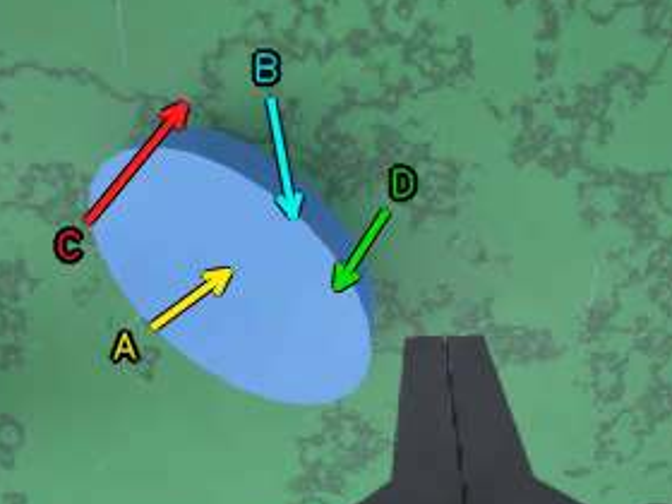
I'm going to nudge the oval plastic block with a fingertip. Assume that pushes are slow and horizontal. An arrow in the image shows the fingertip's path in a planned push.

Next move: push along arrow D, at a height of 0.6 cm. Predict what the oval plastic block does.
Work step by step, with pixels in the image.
The push goes from (385, 213) to (337, 286).
In the image, it goes mostly down.
The center of mass is at (246, 265). Projected to the push's height, it's at (253, 253).
The push's line passes right of the center of mass.
Pushing down, right of the center of mass, turns it clockwise.
Answer: It slides, and turns clockwise by about 25° (seen from above).
